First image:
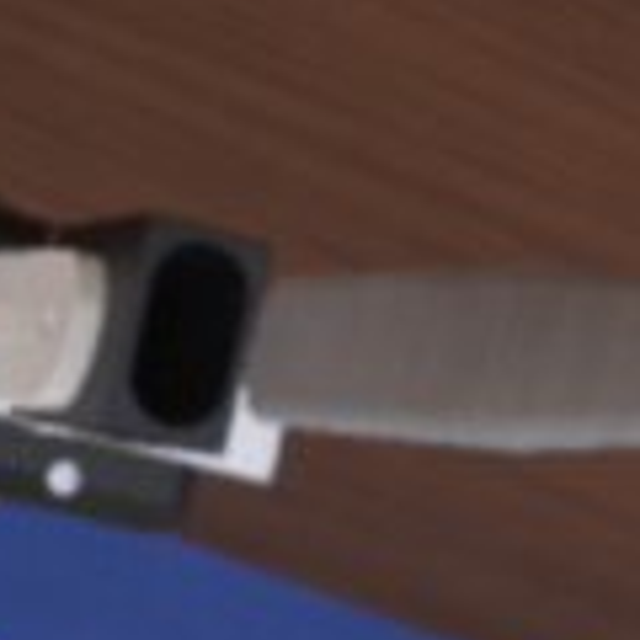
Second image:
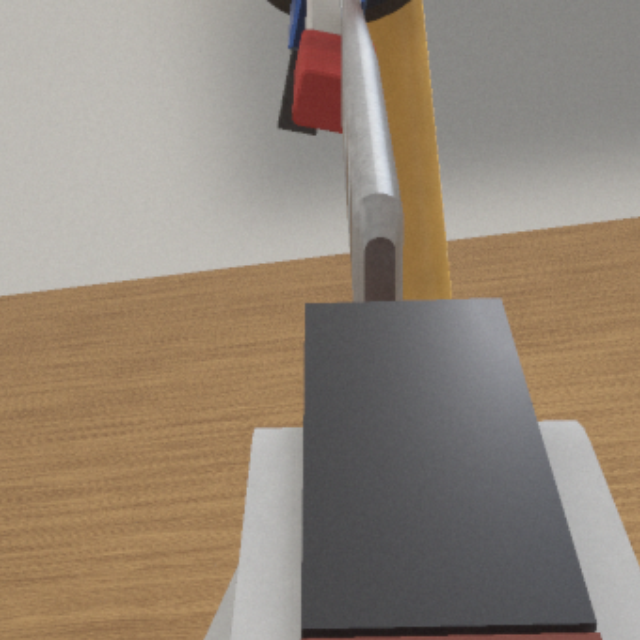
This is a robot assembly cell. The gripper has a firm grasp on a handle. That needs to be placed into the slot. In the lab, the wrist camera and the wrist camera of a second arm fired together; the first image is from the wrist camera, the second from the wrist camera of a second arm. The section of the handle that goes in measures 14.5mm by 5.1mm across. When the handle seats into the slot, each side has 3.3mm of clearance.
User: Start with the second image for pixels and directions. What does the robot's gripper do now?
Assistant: It's lined up and straight, so guide it straight in.

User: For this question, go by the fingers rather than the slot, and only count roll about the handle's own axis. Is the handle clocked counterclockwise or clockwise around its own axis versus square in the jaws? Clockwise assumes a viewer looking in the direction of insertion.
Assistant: Clockwise
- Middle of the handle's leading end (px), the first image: (264, 350)
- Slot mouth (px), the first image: (189, 334)
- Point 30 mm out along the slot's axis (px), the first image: (294, 334)
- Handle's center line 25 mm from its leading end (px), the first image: (368, 353)
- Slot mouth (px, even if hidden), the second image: (400, 430)
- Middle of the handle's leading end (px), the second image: (379, 277)
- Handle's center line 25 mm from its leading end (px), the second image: (369, 182)
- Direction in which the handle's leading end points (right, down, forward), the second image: [-0.01, 0.57, -0.82]
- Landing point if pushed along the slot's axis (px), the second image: (394, 412)
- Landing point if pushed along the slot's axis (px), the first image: (181, 349)
